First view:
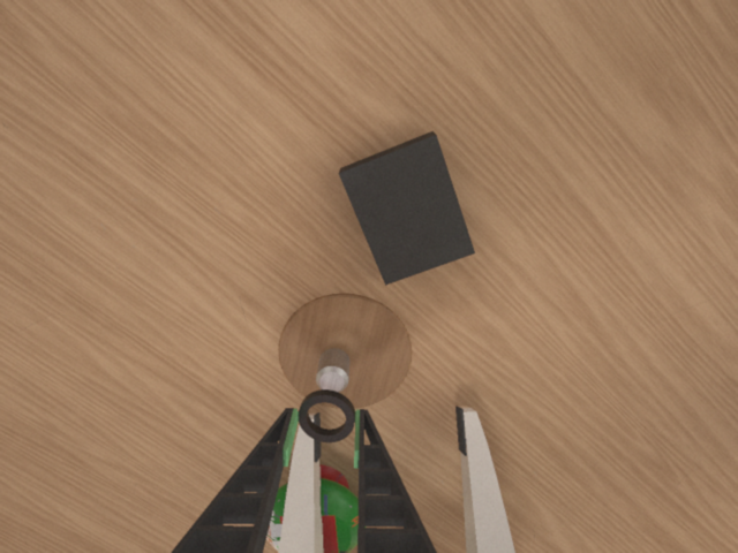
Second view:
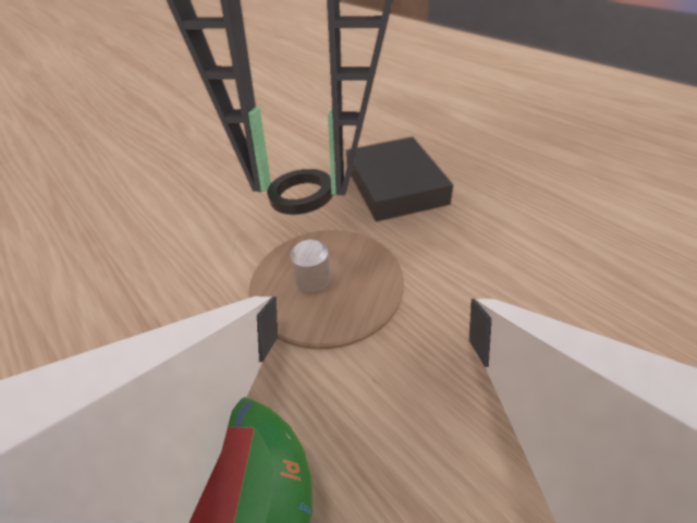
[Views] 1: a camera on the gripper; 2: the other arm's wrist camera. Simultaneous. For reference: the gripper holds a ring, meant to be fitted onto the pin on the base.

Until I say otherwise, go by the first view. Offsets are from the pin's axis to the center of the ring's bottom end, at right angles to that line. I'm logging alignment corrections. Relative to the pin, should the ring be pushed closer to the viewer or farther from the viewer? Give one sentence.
It should be pushed farther from the viewer.
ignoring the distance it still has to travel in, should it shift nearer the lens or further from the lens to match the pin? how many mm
further from the lens, 2.6 mm
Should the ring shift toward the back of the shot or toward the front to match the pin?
Toward the back
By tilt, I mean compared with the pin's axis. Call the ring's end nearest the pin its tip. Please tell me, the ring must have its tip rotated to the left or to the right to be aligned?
To the left.
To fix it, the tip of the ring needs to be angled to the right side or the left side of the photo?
It needs to be angled to the left side.
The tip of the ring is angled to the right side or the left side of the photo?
It is angled to the right side.
